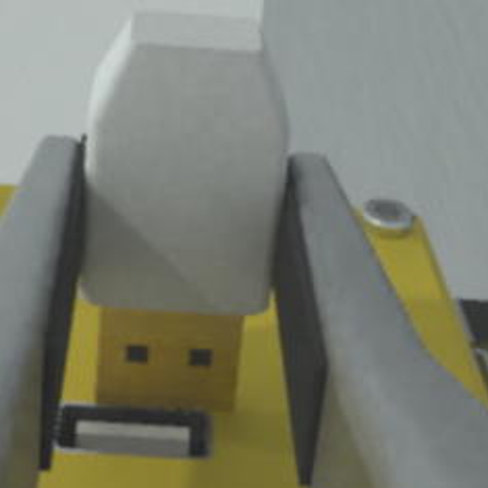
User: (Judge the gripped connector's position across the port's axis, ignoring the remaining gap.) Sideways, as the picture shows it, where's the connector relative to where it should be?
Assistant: Too far right

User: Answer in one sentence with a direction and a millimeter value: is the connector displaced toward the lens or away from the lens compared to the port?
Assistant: It is displaced 3 mm away from the lens.

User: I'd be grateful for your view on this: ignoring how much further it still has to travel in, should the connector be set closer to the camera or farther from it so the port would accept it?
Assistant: closer
